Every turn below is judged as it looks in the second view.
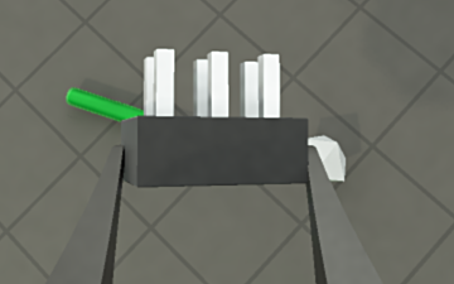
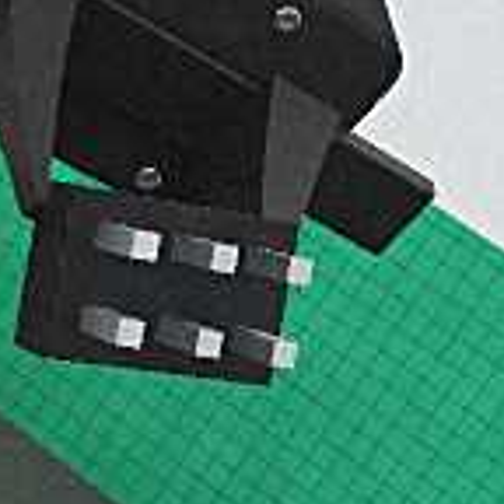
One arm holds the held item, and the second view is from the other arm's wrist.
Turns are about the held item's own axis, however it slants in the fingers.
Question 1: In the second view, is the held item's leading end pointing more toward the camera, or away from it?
toward
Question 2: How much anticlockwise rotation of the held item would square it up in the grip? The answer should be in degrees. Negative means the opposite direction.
-17
